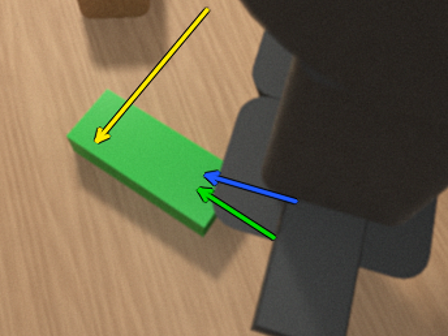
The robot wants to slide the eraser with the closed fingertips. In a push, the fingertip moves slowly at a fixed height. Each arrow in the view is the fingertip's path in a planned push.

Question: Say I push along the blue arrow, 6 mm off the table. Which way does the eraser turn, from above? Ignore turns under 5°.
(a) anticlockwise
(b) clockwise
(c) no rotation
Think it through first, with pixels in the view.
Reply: The push goes from (295, 201) to (206, 175).
In the view, it goes mostly left.
The center of mass is at (153, 161).
The push's line passes through the center of mass.
Pushing left, through the center of mass, slides it with almost no turn.
Answer: c
